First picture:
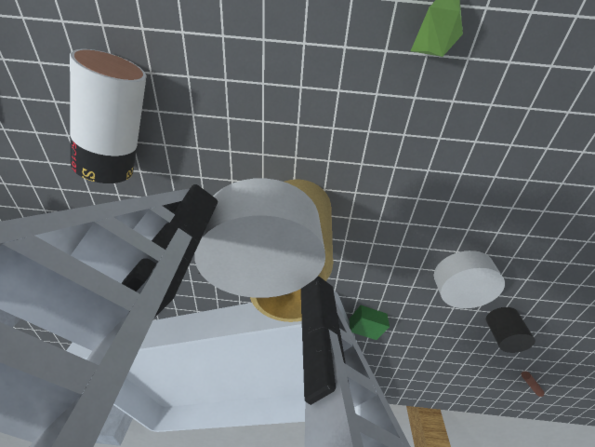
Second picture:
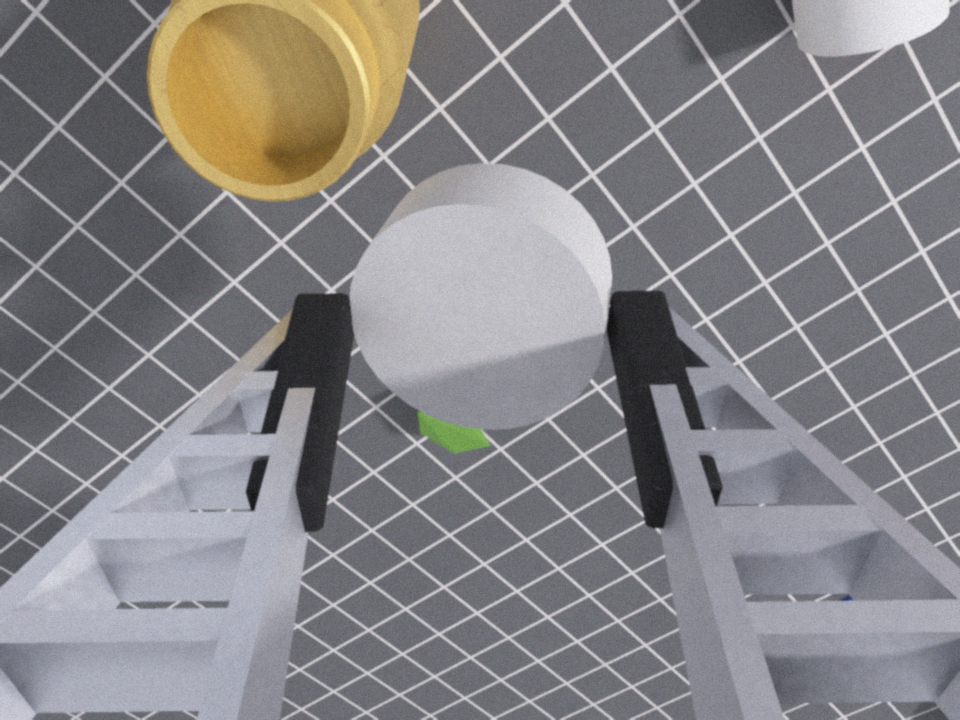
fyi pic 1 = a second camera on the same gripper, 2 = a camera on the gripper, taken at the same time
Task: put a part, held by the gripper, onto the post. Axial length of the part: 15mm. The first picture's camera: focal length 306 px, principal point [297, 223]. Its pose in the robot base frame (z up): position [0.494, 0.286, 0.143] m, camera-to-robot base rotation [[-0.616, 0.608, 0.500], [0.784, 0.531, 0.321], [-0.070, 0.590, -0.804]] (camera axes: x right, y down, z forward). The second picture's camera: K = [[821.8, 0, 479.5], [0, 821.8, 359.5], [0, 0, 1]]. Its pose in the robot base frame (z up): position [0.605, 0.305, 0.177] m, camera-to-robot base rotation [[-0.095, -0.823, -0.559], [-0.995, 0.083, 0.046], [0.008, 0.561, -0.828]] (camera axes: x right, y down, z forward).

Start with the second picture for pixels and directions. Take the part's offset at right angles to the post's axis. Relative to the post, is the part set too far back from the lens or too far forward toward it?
Too far back from the lens, 15 mm.

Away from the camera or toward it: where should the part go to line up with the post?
Toward it

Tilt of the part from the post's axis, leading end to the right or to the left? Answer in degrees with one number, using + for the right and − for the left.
11

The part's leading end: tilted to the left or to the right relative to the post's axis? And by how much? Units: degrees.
11 degrees right

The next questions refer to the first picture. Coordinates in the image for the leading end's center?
[262, 224]

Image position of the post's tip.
[287, 299]

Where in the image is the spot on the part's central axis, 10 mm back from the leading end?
[261, 249]

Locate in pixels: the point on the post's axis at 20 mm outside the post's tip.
[281, 345]

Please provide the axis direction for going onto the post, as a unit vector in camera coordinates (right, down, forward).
[0.07, -0.59, 0.80]

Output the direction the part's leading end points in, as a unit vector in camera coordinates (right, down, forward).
[-0.07, -0.70, 0.71]

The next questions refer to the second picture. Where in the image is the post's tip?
[258, 100]

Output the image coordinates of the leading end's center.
[493, 275]

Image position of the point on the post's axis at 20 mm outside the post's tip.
[221, 151]

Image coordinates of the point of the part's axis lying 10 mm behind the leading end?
[480, 309]

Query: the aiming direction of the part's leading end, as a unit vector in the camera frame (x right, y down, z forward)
[0.19, -0.54, 0.82]

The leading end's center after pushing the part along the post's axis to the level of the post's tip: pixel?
[492, 260]

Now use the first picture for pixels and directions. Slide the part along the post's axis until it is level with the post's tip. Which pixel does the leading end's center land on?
[264, 215]

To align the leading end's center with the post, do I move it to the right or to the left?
right

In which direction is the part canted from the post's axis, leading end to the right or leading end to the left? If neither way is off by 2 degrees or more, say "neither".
left

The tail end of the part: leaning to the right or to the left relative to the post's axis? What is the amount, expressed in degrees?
9 degrees right
